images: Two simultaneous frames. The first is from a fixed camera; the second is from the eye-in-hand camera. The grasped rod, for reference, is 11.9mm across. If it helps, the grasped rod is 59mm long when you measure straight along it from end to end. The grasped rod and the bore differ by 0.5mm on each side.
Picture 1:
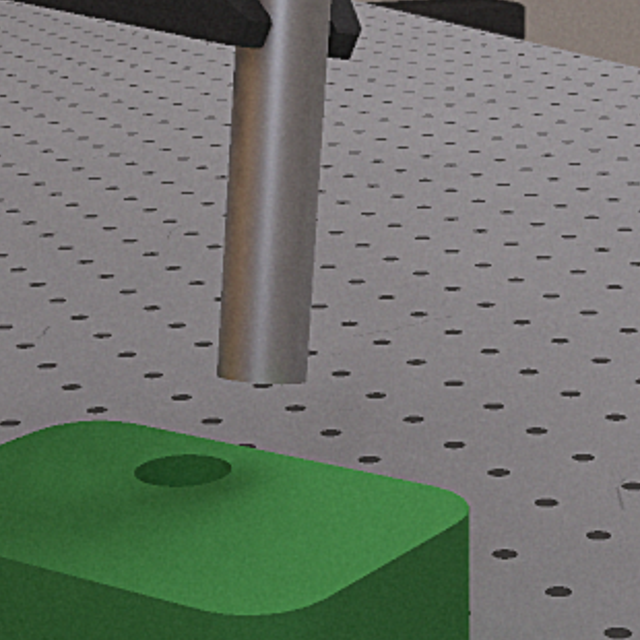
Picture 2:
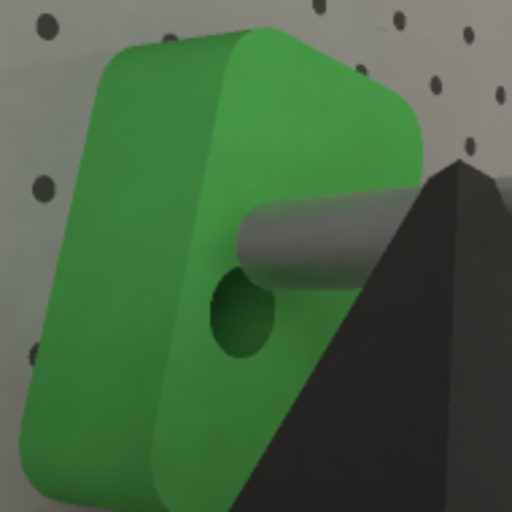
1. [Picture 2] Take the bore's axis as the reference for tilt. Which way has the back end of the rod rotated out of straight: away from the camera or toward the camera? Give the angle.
Toward the camera, 11°
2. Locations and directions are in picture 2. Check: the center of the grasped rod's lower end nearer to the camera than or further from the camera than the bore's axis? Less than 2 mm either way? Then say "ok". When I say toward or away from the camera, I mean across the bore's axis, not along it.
Nearer
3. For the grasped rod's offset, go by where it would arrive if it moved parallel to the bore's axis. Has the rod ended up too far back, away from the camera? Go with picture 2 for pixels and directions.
No
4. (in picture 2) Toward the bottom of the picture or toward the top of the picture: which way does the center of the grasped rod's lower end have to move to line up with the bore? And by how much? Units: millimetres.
Down, 9.1 mm
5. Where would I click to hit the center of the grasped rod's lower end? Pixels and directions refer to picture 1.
[261, 378]
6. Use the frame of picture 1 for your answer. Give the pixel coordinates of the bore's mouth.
[183, 470]
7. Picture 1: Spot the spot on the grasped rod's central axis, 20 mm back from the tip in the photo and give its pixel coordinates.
[270, 226]
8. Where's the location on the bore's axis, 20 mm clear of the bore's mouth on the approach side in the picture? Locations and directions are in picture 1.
[174, 325]
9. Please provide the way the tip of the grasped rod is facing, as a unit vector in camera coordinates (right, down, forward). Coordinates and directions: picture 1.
[-0.08, 0.98, 0.18]
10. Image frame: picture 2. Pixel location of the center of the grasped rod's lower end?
[274, 245]
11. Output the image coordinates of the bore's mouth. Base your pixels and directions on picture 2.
[243, 312]
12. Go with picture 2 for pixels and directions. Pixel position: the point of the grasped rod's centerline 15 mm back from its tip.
[344, 241]
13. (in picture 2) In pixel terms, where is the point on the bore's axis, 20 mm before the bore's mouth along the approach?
[351, 314]
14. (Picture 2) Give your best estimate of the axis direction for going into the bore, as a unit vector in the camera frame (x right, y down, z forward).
[-0.82, 0.07, 0.56]
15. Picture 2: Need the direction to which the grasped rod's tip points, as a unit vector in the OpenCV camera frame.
[-0.69, 0.11, 0.71]
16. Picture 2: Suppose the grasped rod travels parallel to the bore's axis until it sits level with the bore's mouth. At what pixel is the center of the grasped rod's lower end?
[211, 246]
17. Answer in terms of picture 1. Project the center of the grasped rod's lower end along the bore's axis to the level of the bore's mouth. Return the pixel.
[265, 462]
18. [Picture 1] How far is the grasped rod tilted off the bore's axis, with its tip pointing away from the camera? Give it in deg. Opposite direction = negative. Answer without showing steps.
-10
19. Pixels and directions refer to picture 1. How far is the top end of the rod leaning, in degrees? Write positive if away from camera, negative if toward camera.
+10°
